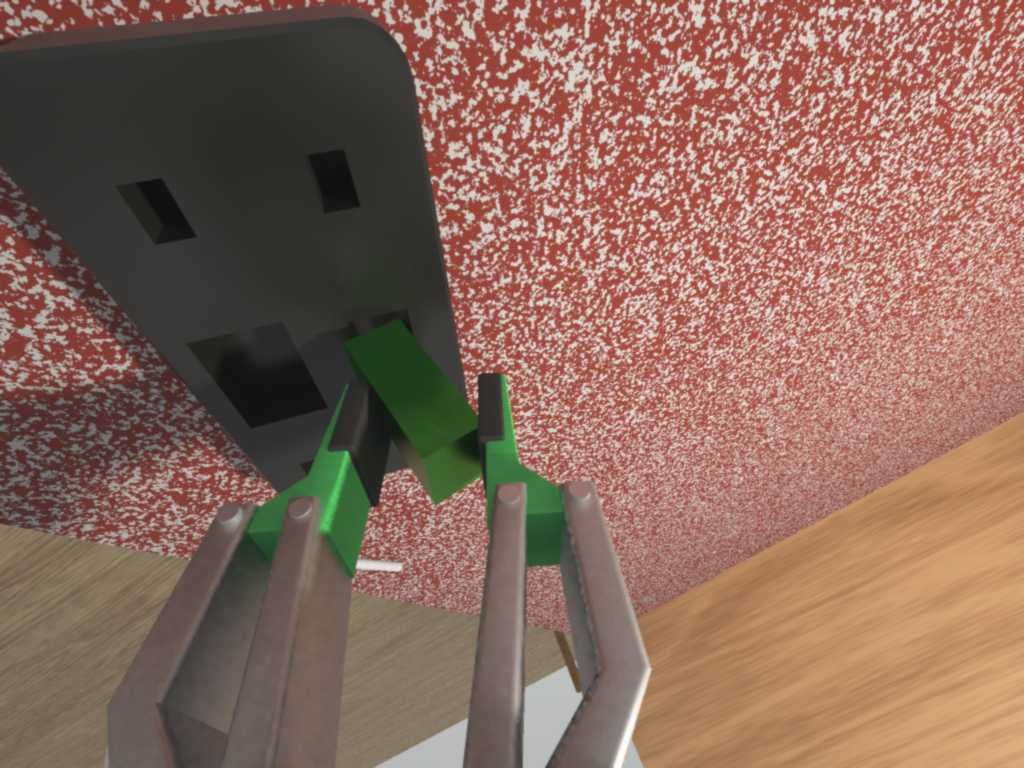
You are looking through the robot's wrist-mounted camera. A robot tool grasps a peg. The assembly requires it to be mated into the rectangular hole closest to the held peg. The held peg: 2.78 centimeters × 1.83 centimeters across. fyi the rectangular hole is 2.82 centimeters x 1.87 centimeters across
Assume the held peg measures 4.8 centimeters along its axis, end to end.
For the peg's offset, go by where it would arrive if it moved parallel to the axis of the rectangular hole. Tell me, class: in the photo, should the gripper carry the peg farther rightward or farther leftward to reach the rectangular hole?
It should carry it farther rightward.
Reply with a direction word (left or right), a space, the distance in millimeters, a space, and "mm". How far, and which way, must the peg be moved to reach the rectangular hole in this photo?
right 3 mm
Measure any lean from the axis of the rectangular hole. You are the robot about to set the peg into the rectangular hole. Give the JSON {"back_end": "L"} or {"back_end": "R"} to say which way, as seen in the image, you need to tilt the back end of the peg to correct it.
{"back_end": "L"}
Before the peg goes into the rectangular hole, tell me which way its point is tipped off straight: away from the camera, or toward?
Toward
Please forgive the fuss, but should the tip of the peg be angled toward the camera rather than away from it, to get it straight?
No
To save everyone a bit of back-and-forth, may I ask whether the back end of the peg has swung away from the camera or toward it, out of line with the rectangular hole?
Away
